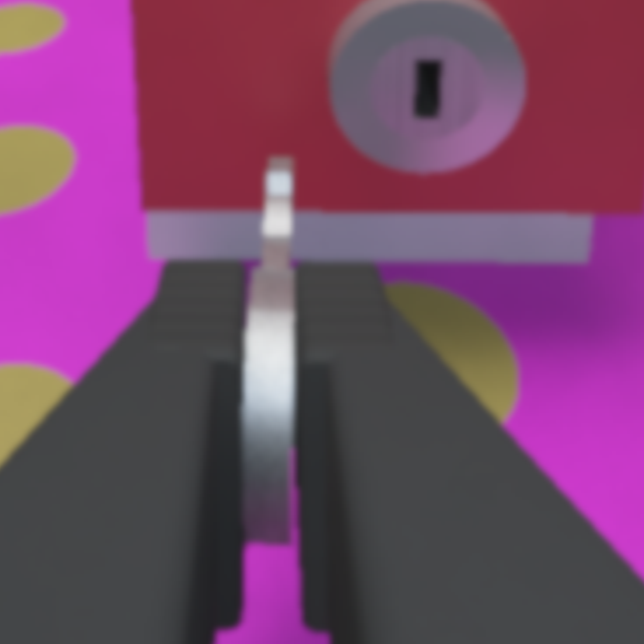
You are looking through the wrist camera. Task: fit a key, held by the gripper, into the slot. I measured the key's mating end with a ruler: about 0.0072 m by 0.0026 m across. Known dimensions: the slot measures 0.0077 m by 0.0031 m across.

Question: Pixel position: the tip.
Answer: (280, 164)
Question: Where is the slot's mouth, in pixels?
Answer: (427, 88)
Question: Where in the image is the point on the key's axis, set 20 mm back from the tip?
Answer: (274, 313)
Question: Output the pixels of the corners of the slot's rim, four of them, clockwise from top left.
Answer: (415, 58), (442, 58), (439, 118), (412, 118)
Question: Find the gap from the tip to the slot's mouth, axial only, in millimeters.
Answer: 0
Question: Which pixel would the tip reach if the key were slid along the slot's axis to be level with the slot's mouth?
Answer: (280, 163)
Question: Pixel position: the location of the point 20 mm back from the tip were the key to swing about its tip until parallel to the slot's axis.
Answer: (284, 300)
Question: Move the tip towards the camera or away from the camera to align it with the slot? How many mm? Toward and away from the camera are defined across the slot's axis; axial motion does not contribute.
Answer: 7 mm towards
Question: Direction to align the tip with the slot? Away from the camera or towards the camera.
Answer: towards
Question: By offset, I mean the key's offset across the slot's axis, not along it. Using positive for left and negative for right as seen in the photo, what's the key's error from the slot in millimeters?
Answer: +18 mm
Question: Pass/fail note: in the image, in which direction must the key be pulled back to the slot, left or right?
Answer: Right
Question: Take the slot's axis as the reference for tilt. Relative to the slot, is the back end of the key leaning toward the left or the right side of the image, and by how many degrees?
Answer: Toward the left side, 3 degrees
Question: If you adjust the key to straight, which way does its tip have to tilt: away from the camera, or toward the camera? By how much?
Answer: Away from the camera, 4 degrees
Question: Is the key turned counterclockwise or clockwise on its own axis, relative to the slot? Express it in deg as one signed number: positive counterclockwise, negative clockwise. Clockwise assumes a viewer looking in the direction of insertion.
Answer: 0
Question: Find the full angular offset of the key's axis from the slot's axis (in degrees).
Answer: 5
